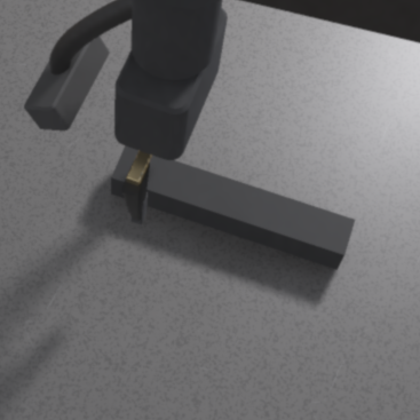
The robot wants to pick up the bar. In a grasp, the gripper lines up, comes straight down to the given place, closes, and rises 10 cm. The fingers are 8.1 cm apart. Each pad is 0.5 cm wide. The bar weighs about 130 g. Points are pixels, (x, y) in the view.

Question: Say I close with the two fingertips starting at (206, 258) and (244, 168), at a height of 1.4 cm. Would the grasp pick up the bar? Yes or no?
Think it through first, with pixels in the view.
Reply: Way in: clear.
The fingers overlap it by 1.2 cm from their tips.
Width at the pads: 3.1 cm
Once gripped, the pads press on it head-on.
Weight: about 130 g
Center of mass: (230, 206), 0.1 cm horizontally from the middle of where it's gripped
The pads can hold that.
Answer: Yes
